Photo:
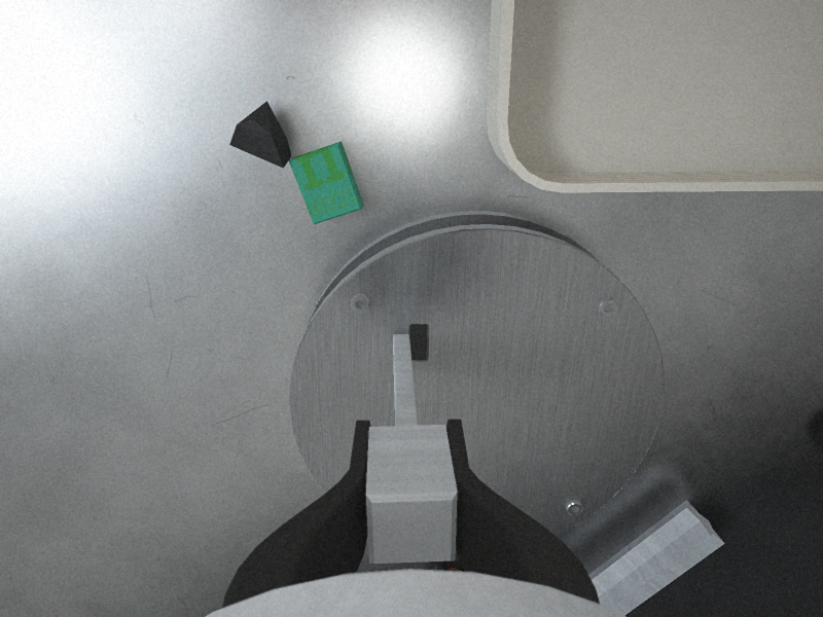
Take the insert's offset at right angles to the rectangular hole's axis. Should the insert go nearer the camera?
Yes
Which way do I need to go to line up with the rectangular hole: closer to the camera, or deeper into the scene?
Closer to the camera.
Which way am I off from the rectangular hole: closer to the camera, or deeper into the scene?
Deeper into the scene.
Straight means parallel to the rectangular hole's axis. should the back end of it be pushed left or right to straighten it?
left
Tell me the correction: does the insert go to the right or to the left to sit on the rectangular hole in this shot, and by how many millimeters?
To the right, 5.4 millimeters
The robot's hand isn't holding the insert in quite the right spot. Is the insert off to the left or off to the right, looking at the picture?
It's off to the left.
